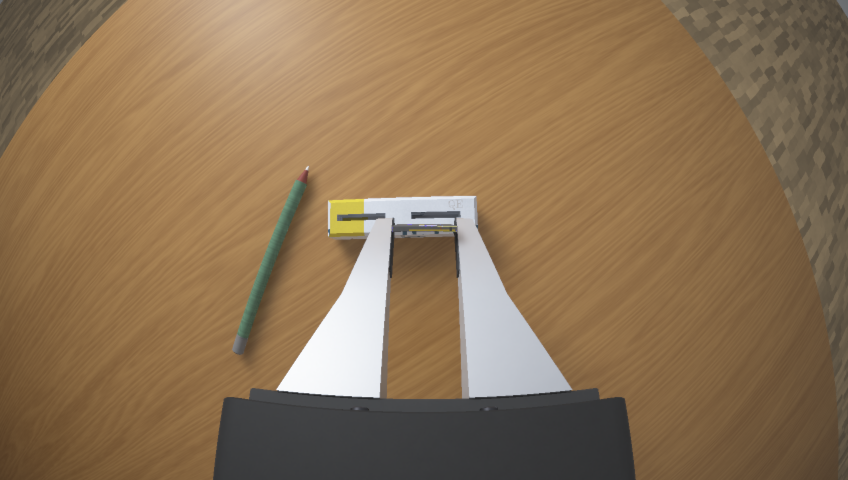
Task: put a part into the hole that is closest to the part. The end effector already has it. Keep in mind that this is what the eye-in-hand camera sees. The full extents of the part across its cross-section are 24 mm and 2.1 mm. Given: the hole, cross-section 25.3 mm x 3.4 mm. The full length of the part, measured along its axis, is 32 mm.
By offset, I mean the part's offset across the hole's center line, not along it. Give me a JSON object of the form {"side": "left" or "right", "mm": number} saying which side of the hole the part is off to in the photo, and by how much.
{"side": "left", "mm": 6}
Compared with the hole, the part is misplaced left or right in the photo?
Left
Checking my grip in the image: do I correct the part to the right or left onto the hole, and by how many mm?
Right, 6 mm
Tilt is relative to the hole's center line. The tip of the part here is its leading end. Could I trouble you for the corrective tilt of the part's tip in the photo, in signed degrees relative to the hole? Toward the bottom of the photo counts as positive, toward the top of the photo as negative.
+8°
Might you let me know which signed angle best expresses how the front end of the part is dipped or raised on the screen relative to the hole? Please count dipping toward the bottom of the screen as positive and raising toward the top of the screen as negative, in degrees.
-8°
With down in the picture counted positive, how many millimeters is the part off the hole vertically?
8 mm
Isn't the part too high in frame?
No
